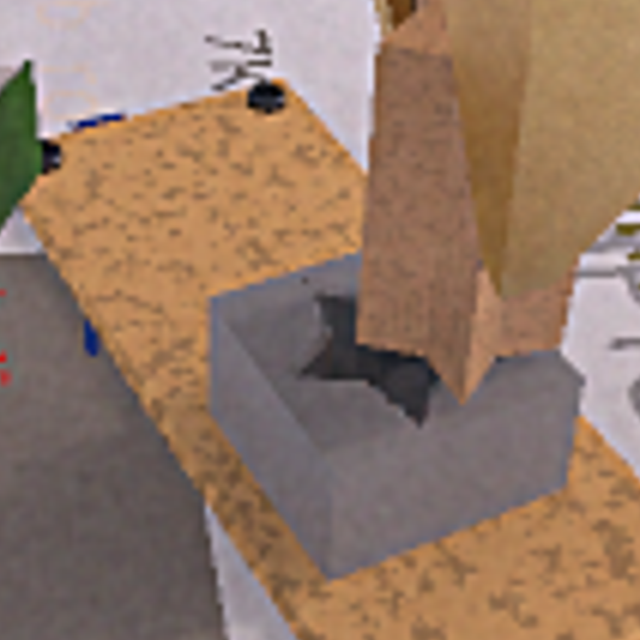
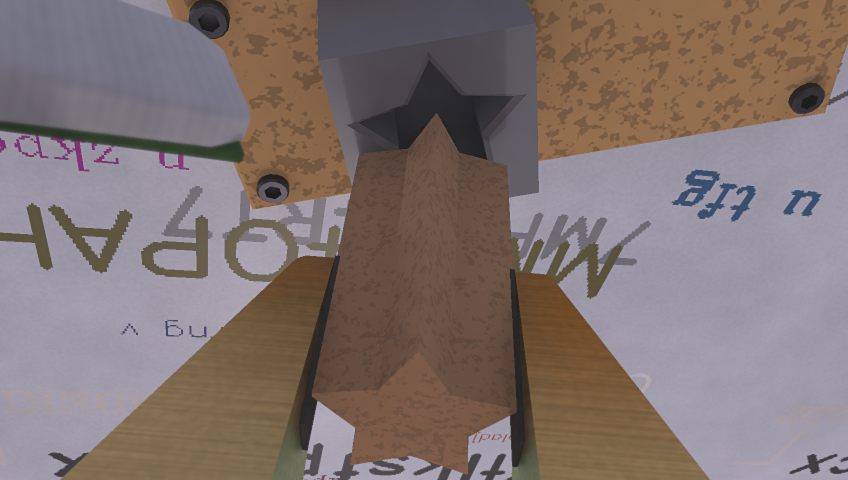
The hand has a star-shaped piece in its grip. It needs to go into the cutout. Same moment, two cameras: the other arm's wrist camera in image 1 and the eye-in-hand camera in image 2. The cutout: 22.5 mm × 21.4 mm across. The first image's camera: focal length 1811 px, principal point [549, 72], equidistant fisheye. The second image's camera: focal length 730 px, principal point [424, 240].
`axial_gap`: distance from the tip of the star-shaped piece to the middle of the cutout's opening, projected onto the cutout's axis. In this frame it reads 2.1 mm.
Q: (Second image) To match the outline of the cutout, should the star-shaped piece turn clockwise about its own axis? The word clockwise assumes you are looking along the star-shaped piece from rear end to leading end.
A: No
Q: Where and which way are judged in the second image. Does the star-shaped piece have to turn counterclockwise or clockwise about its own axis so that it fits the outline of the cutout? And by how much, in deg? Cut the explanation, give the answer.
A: Counterclockwise, 11°
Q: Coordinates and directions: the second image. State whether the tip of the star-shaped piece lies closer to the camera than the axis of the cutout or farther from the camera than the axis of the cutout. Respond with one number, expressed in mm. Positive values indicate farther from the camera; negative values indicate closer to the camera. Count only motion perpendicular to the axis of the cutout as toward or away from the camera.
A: 6.5
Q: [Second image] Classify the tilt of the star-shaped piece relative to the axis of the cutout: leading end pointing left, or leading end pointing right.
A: Right
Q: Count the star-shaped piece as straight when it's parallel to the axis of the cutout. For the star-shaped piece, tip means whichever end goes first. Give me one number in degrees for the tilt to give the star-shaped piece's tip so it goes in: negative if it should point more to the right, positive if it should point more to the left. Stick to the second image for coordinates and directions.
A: +8°
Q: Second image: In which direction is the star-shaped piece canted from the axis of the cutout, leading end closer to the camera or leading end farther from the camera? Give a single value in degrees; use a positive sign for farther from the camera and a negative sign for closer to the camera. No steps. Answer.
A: 6
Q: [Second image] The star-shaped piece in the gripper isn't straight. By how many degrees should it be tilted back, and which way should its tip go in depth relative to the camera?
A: 6°, tip toward the camera
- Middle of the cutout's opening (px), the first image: [393, 338]
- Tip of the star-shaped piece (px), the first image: [458, 318]
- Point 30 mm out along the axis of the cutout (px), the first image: [414, 108]
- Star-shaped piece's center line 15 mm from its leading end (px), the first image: [470, 226]
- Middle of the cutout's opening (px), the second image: [439, 133]
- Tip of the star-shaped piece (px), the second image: [431, 178]
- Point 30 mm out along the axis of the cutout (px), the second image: [470, 289]
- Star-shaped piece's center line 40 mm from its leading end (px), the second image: [414, 397]
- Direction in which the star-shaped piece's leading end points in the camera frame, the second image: [0.05, -0.66, 0.75]
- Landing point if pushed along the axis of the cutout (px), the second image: [430, 169]
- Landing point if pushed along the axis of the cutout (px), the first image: [456, 333]
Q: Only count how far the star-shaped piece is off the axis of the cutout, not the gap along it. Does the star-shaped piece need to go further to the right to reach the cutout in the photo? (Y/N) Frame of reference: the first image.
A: N
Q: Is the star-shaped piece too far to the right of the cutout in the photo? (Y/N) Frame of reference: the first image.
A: Y
